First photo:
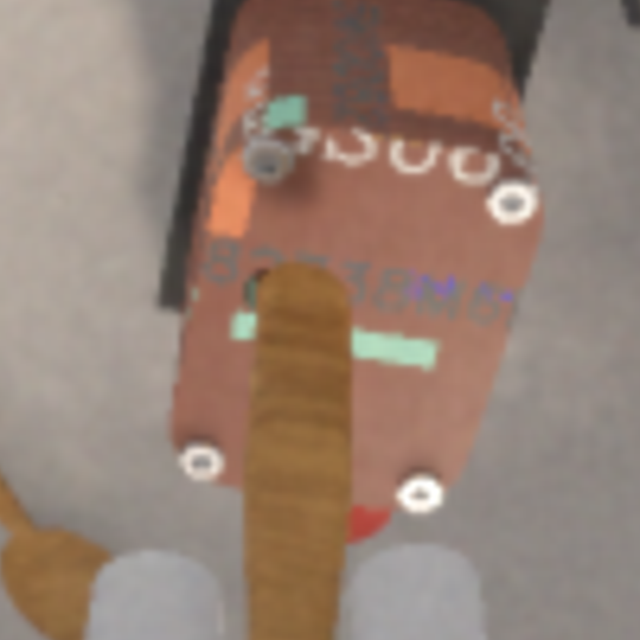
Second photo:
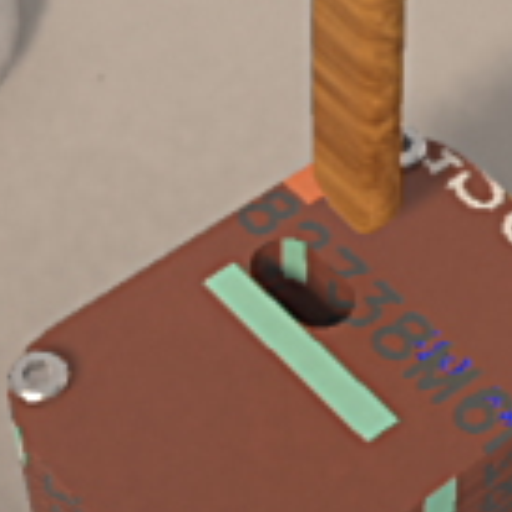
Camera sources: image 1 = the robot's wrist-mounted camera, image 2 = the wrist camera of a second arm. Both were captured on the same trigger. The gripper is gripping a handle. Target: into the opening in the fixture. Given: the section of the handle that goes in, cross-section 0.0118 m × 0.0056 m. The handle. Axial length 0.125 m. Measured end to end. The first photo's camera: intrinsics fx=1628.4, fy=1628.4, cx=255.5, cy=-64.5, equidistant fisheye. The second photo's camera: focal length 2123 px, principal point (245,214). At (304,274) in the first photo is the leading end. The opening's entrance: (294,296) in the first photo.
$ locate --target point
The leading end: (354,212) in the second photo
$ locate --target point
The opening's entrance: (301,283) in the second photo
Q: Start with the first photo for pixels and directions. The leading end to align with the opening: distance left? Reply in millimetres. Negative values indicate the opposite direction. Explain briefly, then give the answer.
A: Leading end at (304,274), opening at (294,296)
Gap along the axis ≈ 6.0 mm
Pushed straight in, it lands at (304,248)
Its miss has a component of 9.1 px right
Scale that way ≈ 7.62 px/mm
Offset = 9.1 / 7.62 = 1.2 mm
Answer: 1.2

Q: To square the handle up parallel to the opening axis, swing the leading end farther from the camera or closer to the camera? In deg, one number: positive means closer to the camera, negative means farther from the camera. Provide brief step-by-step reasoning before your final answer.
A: If it were straight, the handle would be seen about 35° from end-on
It's seen about 34° from end-on
Its rear end leans 35 - 34 = 1° closer to the camera, so its leading end points farther from the camera
Answer: 1

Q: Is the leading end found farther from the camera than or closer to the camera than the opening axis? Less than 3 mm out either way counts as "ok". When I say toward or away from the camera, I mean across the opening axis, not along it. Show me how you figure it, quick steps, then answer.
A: The first photo: leading end at (304,274), opening at (294,296)
The second photo: leading end at (354,212), opening at (301,283)
Let g be the gap along the axis, d the offset away from the first photo's camera, and s the offset to the right in the first photo
s ≈ 1.2 mm
In the first photo it looks -2.8 mm out along the axis: 0.58 g + 0.81 d = -2.8
In the second photo it looks 7.7 mm out along the axis: 0.62 g - 0.59 d - 0.52 s = 7.7
Solving: g = 6.0 mm, d = -7.8 mm
Answer: Closer

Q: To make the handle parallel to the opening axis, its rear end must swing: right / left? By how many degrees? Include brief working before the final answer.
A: Leading end at (304,274)
50 mm back along its center line: (294,544)
If it were straight, that would be at (299,549)
The difference has a component of 5.2 px left
At about 9.86 px/mm, that's 5.2 / 9.86 = 0.5 mm
Its rear end leans asin(0.5 / 50) = 1° that way, so its leading end points right
Answer: 1° right

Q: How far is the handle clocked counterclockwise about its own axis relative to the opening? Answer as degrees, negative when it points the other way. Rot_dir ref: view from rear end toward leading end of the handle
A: -2
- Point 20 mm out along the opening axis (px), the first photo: (292,390)
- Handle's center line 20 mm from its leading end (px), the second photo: (356,85)
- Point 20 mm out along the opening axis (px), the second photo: (299,164)
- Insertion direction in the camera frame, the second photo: [0.03, 0.64, 0.77]
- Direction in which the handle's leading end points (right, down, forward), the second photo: [0.03, 0.65, 0.76]
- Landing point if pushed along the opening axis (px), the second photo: (354,246)
